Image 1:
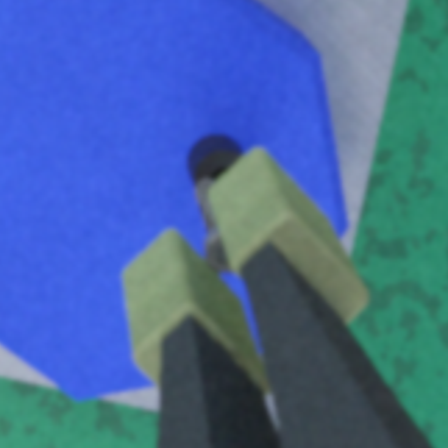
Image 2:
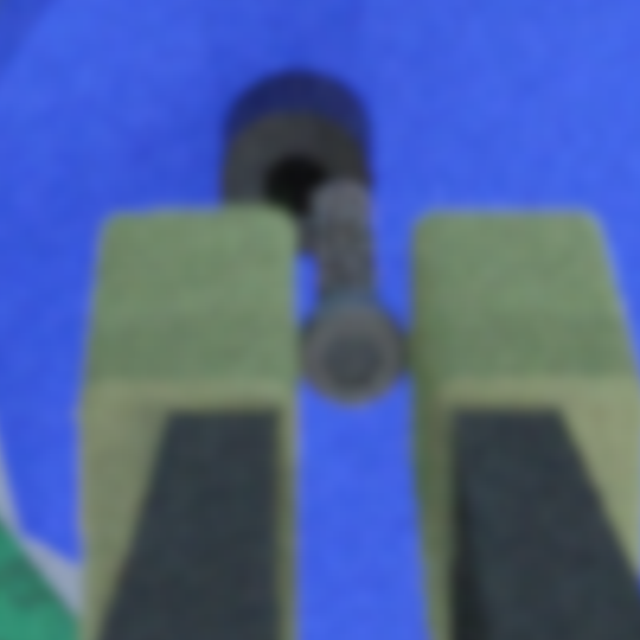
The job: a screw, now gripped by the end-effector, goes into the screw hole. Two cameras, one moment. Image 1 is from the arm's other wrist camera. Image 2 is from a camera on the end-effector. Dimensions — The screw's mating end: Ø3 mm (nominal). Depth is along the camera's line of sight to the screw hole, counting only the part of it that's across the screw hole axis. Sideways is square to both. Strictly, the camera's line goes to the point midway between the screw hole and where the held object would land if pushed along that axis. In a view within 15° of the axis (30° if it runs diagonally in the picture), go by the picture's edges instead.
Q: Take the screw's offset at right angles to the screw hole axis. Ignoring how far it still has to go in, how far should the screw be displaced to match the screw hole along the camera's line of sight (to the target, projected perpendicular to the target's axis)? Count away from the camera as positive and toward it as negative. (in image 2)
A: -1 mm

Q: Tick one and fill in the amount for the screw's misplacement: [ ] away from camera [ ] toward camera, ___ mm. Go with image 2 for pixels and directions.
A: Away from camera, 1 mm

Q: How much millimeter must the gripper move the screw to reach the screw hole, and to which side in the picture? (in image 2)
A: 2 mm to the left

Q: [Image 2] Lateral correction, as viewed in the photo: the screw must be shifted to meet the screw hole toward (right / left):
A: Left
